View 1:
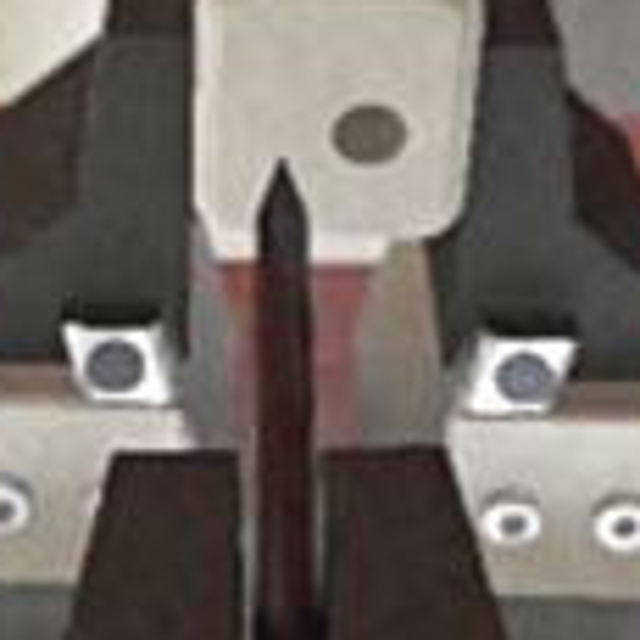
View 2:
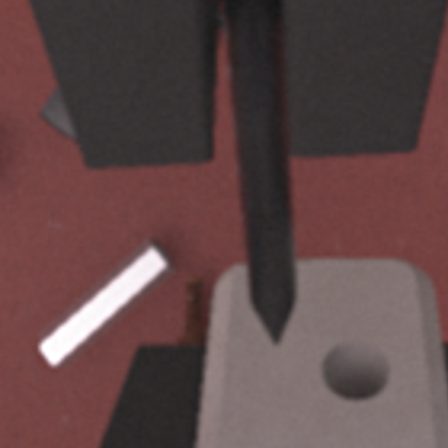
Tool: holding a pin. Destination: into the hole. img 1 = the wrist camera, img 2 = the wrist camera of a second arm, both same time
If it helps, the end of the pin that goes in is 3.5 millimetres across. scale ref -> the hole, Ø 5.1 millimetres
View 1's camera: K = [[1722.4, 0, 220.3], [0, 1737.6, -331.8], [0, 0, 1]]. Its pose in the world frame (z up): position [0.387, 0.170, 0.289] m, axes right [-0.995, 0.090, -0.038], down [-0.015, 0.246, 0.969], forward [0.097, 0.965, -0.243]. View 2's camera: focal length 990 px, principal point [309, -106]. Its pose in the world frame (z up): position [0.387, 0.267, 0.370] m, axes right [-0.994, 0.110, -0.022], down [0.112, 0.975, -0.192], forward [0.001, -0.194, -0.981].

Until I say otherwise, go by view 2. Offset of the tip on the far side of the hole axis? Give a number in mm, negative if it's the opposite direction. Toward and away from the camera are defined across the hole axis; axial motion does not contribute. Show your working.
View 2: tip at [276, 342], hole at [355, 369]
View 1: tip at [281, 158], hole at [369, 135]
Let g be the gap along the axis, d the offset away from view 2's camera, and s the offset to the right in view 2
s ≈ -5.8 mm
In view 2 it looks 1.7 mm out along the axis: 0.61 g + 0.79 d + 0.05 s = 1.7
In view 1 it looks 1.0 mm out along the axis: 0.63 g - 0.77 d + 0.11 s = 1.0
Solving: g = 2.9 mm, d = 0.3 mm
Answer: +0.3
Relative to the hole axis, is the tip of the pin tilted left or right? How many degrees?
Right, 1°
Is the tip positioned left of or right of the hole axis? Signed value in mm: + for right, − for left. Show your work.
Tip at [276, 342], hole at [355, 369]
Gap along the axis ≈ 2.8 mm
Pushed straight in, it lands at [277, 368]
Its miss has a component of 78.0 px left
Scale that way ≈ 13.35 px/mm
Offset = 78.0 / 13.35 = 5.8 mm
Answer: -5.8
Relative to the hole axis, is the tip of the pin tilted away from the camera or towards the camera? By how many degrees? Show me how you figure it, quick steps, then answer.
If it were straight, the pin would be seen about 39° from end-on
It's seen about 35° from end-on
Its rear end leans 39 - 35 = 4° towards the camera, so its tip points away from the camera
Answer: Away, 4°
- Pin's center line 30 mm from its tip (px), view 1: [286, 600]
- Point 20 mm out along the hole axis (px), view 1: [394, 371]
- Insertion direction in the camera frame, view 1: [0.01, -0.40, 0.92]
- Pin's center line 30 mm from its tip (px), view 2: [253, 17]
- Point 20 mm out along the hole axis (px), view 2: [357, 163]
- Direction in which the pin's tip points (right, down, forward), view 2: [0.03, 0.86, 0.51]
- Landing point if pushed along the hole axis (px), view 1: [280, 130]
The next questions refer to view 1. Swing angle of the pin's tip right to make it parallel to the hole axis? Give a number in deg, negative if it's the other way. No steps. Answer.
-1
